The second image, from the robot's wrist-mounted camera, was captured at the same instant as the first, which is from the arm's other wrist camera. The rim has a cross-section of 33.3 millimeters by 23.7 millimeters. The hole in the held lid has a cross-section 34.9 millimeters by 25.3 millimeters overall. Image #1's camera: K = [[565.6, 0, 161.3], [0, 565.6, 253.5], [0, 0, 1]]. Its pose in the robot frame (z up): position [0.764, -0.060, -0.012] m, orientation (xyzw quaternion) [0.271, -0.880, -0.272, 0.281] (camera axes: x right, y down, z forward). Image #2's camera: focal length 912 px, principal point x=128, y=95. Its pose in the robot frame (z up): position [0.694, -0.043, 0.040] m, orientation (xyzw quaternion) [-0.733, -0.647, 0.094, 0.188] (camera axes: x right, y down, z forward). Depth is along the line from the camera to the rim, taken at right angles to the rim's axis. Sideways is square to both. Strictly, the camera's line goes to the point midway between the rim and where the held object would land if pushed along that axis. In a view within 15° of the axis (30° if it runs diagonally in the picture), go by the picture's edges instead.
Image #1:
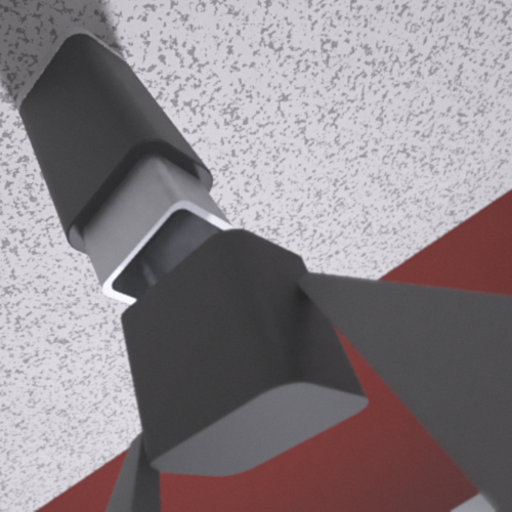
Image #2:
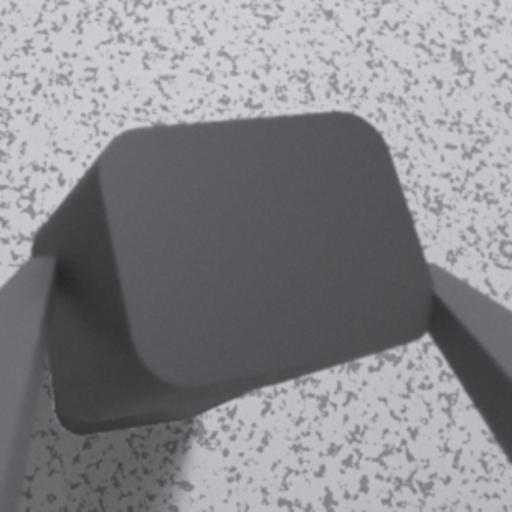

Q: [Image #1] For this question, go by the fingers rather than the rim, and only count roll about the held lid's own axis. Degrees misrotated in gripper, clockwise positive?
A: -13°
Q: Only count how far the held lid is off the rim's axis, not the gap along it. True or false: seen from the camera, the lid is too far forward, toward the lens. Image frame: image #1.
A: True
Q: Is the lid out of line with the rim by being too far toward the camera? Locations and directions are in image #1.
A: Yes
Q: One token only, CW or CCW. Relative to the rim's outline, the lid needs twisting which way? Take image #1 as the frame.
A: CW
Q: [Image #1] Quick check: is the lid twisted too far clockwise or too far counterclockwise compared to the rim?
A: counterclockwise
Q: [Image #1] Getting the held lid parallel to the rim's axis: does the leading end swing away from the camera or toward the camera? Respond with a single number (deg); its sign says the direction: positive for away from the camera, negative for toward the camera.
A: 6
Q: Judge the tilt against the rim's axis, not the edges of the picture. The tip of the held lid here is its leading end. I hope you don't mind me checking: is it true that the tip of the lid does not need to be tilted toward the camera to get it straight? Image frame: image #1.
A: Yes
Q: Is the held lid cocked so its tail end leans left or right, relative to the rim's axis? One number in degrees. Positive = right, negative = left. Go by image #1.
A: -11
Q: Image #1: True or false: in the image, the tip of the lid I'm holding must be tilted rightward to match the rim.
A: False
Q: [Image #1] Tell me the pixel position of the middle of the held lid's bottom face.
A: x=210, y=291
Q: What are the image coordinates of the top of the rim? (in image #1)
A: x=170, y=261
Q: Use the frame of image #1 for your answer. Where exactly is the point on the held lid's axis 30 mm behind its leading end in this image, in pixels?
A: x=251, y=418
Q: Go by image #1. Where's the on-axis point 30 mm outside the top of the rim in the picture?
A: x=217, y=346
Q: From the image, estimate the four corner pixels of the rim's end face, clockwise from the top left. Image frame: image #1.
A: x=180, y=196, x=240, y=231, x=161, y=315, x=97, y=292
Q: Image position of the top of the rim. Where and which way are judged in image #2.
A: x=189, y=289
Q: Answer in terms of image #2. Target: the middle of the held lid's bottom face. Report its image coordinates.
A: x=168, y=300
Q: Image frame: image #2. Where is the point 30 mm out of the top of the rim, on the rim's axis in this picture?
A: x=225, y=245
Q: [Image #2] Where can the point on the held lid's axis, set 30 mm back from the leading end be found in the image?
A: x=259, y=243
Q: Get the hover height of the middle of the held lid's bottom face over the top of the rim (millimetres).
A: 21.5 mm
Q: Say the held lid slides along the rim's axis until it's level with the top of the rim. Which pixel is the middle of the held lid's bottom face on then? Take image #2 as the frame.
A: x=149, y=325
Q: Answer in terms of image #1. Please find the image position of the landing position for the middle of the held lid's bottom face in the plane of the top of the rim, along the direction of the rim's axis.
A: x=175, y=233
